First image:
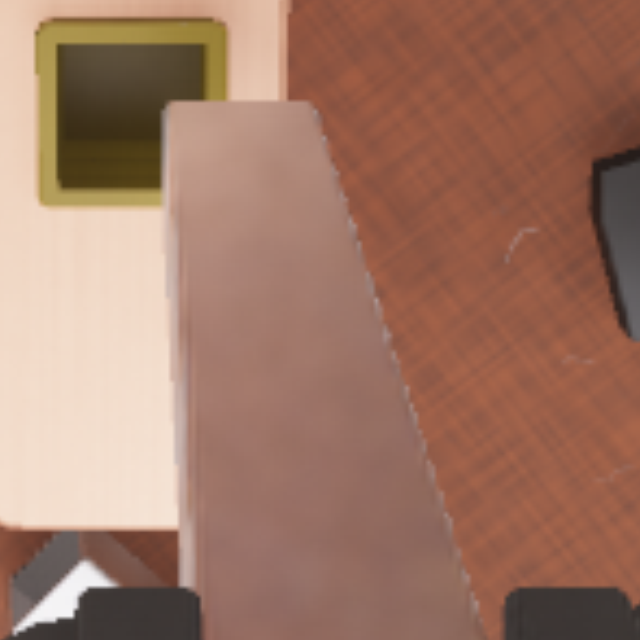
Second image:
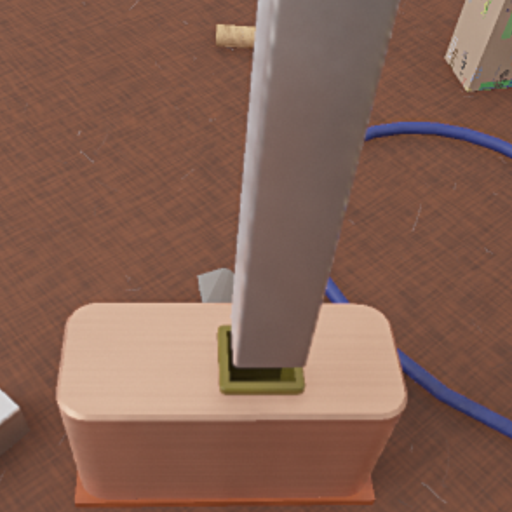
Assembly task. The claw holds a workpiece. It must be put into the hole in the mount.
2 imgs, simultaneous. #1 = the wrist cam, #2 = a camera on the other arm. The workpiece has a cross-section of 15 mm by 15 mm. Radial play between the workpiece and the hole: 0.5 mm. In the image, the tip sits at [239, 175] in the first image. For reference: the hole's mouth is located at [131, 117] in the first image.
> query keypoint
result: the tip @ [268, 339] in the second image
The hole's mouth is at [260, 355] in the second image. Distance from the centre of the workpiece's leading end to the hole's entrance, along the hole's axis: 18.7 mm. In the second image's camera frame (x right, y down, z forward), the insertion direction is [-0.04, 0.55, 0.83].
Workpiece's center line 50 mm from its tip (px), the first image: [270, 355]
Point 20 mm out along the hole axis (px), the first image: [132, 169]
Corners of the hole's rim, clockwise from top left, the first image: [56, 44], [207, 44], [206, 189], [57, 189]
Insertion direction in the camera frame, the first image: [0.00, -0.25, 0.97]
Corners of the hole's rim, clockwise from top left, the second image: [226, 330], [289, 330], [296, 381], [229, 381]
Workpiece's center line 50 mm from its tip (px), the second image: [305, 112]
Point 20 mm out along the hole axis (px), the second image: [269, 297]
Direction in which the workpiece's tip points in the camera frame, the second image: [-0.04, 0.55, 0.83]
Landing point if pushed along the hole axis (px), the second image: [259, 390]
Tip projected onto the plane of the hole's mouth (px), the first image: [231, 126]
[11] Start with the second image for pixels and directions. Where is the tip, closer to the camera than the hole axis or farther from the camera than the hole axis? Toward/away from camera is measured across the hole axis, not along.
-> Closer
